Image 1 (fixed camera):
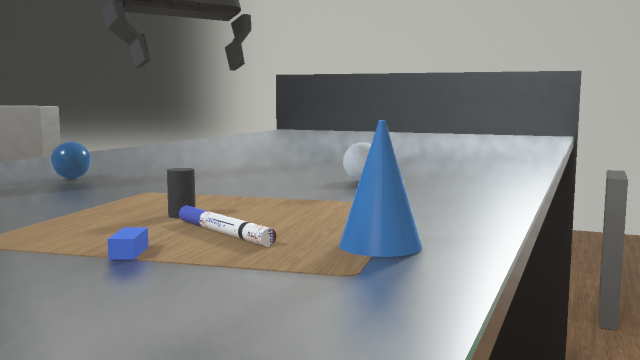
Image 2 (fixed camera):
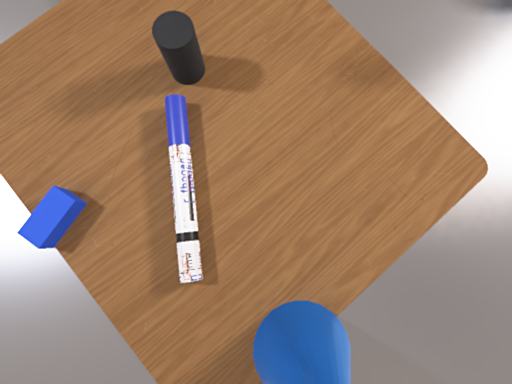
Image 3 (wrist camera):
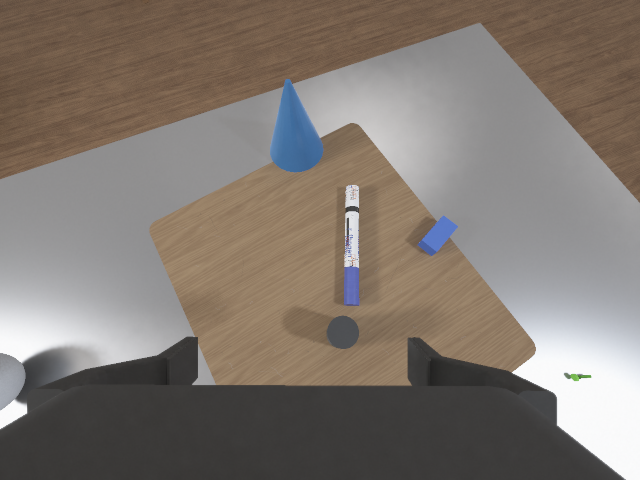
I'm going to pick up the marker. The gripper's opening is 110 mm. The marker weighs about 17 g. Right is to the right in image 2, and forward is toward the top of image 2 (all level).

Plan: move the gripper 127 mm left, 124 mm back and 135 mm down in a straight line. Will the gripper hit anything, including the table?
No.
